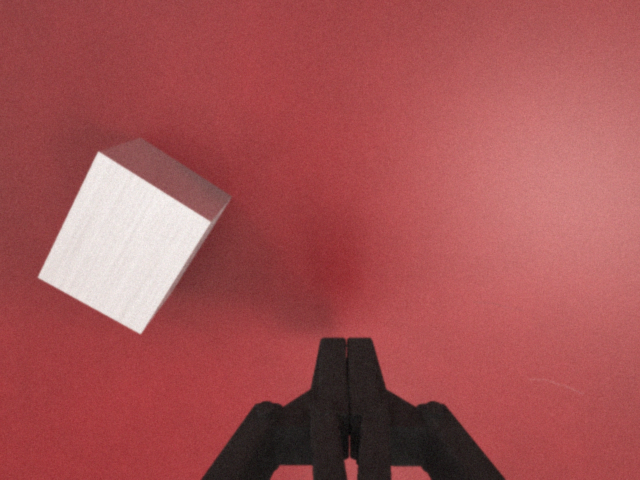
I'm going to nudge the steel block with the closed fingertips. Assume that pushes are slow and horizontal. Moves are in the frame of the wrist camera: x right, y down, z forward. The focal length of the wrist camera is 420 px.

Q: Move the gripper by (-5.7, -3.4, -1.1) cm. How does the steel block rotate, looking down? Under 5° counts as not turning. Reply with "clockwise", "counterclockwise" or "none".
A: none
